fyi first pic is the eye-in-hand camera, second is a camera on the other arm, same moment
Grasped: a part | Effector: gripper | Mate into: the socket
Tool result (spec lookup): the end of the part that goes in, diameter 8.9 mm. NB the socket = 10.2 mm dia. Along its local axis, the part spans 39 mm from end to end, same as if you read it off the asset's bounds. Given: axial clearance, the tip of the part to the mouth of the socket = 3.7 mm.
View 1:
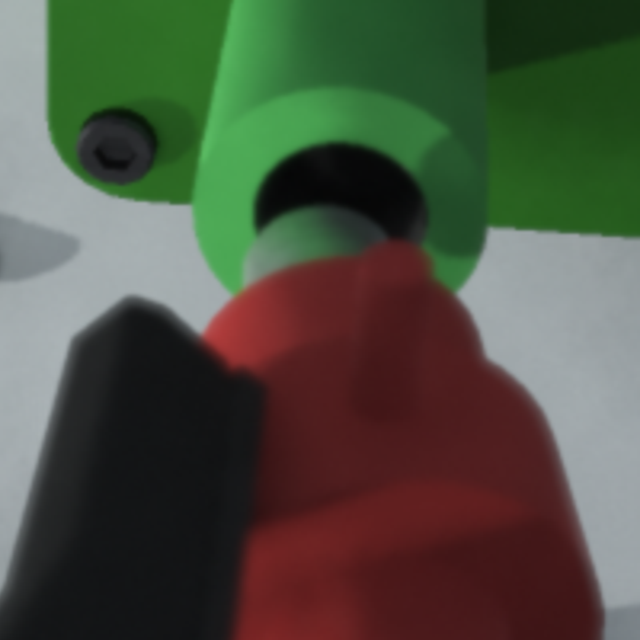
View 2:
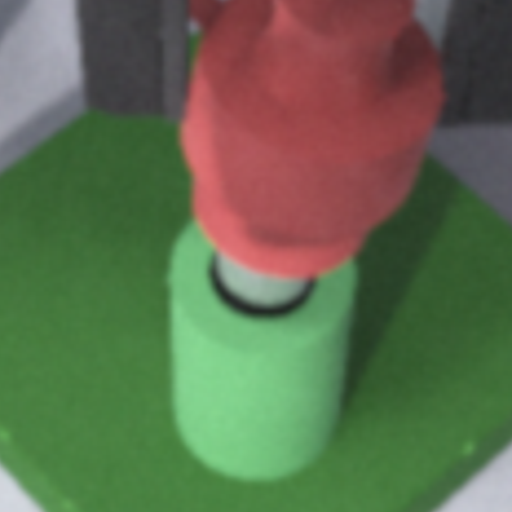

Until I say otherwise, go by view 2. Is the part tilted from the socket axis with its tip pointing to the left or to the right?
left
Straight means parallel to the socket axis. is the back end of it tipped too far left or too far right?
right
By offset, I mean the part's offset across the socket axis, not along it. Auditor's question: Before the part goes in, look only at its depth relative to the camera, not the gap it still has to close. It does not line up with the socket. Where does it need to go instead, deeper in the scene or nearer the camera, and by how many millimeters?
Deeper in the scene, 1.5 mm
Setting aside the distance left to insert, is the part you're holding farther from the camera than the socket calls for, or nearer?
Nearer
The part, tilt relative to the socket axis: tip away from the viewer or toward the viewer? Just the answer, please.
toward
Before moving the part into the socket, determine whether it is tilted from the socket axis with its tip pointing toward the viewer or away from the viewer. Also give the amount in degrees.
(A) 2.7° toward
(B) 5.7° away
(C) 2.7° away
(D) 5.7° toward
D
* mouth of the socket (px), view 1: (340, 216)
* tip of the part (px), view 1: (317, 265)
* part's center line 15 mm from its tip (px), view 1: (348, 439)
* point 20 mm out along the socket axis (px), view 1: (320, 432)
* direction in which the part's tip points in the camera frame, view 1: [-0.13, -0.47, 0.87]
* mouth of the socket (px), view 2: (263, 272)
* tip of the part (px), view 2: (263, 266)
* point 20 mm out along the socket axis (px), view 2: (268, 159)
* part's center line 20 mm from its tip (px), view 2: (302, 135)
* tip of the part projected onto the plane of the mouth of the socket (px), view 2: (262, 285)
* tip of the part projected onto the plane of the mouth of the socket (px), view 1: (321, 230)
